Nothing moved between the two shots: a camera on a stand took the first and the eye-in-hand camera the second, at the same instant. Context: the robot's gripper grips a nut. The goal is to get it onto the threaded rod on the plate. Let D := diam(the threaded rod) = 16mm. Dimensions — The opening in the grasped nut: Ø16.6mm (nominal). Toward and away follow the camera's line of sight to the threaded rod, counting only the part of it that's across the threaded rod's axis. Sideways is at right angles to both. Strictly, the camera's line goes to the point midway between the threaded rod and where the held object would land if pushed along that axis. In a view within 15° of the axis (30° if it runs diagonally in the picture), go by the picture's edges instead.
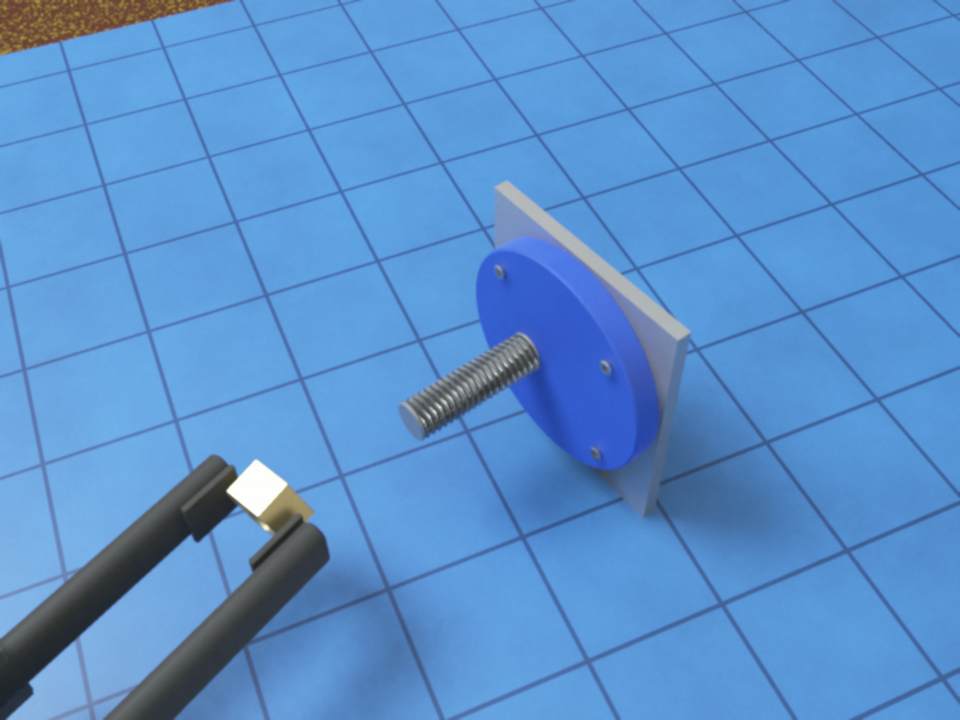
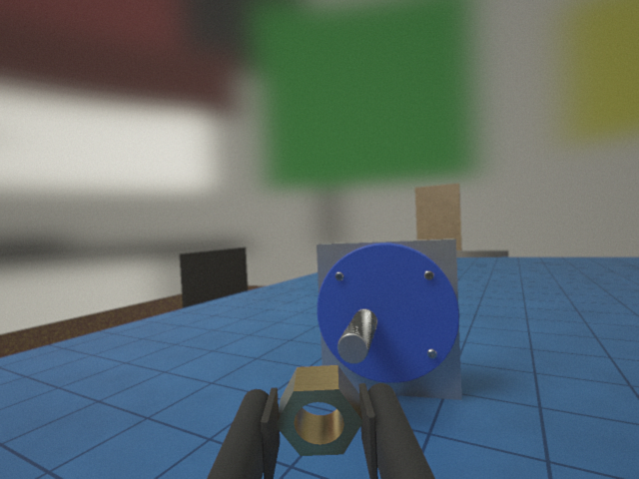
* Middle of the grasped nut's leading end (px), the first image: (284, 488)
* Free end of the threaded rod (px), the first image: (410, 422)
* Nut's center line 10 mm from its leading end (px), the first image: (263, 510)
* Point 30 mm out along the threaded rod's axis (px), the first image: (337, 466)
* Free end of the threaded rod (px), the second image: (352, 349)
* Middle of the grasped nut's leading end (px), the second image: (320, 396)
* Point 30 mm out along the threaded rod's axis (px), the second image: (341, 373)
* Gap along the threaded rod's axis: 48 mm
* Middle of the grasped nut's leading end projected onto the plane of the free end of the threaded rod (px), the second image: (343, 350)
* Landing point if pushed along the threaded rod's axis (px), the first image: (403, 416)

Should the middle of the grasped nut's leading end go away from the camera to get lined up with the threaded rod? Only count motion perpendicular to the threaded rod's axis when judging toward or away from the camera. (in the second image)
No

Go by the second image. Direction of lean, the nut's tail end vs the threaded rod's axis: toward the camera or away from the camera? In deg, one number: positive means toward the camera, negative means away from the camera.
-5

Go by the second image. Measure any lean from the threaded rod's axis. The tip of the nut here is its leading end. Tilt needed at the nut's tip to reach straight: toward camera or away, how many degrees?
Away, 5°

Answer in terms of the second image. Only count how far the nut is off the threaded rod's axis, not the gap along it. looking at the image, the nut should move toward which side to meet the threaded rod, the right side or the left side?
the right side

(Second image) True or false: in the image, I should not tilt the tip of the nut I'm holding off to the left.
True

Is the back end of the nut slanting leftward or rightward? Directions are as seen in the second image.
It slants rightward.
